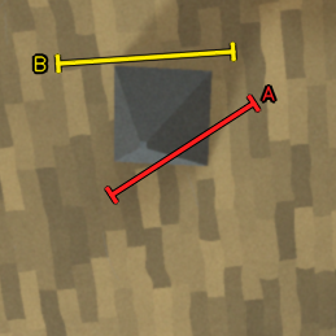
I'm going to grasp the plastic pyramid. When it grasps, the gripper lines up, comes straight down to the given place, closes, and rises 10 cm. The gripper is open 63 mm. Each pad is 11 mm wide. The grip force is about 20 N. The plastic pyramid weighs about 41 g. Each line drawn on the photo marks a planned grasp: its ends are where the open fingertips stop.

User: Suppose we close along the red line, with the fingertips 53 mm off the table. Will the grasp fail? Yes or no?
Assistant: Yes
